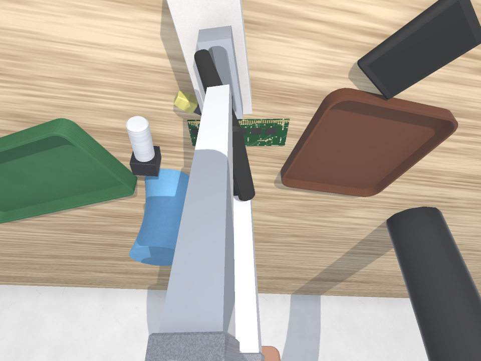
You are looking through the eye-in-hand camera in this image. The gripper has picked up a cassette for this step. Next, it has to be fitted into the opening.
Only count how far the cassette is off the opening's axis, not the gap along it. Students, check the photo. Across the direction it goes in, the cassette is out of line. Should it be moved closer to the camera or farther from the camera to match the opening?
Farther

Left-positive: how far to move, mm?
-7.2 mm

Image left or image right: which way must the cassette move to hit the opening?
Image right

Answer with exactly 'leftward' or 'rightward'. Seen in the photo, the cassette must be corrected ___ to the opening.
rightward

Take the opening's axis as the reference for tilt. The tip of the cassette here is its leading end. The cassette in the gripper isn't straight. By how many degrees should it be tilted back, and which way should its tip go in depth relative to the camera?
8°, tip toward the camera

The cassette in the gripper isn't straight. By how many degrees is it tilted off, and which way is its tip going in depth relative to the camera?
8°, tip away from the camera

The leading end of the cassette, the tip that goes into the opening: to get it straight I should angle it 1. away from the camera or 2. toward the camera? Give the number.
2

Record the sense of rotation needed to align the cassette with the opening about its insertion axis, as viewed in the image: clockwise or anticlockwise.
clockwise

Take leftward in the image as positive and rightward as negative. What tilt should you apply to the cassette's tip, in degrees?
-14°

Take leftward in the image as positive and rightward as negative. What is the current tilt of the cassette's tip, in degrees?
14°
